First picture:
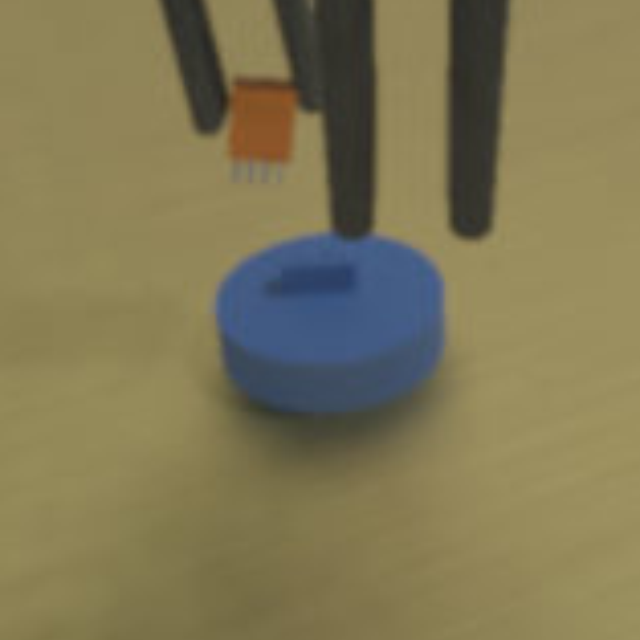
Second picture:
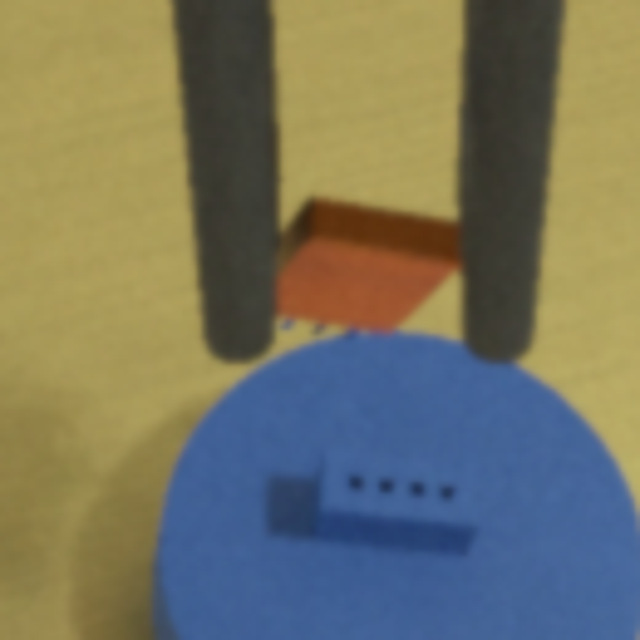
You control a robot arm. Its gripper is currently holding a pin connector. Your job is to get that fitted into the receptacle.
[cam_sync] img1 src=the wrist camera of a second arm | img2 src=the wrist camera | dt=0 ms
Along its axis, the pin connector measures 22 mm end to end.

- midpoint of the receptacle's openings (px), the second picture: (401, 487)
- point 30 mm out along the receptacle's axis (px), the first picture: (305, 107)
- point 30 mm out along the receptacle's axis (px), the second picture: (471, 309)
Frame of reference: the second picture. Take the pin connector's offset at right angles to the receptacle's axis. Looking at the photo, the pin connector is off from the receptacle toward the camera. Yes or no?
No
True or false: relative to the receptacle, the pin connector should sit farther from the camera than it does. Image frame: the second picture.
False
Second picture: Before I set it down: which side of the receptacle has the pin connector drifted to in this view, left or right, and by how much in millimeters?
Left, 11.7 millimeters
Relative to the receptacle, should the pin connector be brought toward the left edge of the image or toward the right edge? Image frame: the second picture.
It should be brought toward the right edge.
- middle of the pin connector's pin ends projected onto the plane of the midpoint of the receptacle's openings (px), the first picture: (263, 238)
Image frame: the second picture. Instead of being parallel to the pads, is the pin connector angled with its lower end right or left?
left
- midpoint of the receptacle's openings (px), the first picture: (318, 256)
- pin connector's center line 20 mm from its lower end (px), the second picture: (377, 240)
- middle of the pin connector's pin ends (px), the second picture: (299, 327)
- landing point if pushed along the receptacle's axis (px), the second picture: (282, 394)
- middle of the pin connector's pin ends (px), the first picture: (257, 183)
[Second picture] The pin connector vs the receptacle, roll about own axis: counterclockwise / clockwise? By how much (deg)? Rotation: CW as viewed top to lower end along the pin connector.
counterclockwise, 2.2°
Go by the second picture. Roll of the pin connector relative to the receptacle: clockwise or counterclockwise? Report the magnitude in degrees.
counterclockwise, 2.2°
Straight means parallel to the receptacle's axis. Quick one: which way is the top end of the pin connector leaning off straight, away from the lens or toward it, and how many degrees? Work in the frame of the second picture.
Toward the lens, 7.0°
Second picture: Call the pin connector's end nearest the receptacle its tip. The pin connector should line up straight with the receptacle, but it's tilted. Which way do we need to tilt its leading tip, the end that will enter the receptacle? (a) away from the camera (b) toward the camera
b
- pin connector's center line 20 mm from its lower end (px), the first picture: (264, 92)
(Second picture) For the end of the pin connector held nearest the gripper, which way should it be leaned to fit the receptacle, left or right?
left
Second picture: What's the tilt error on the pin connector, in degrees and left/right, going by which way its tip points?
11.4° left
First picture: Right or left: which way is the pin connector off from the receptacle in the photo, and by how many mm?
Left, 9.6 mm
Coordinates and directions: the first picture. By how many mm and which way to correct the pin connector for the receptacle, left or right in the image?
9.6 mm right
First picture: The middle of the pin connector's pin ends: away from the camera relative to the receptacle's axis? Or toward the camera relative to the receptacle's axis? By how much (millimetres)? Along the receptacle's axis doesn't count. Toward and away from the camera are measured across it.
away, 8.2 mm
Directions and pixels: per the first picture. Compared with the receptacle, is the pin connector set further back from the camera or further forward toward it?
Further back
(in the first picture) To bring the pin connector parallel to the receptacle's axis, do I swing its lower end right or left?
right
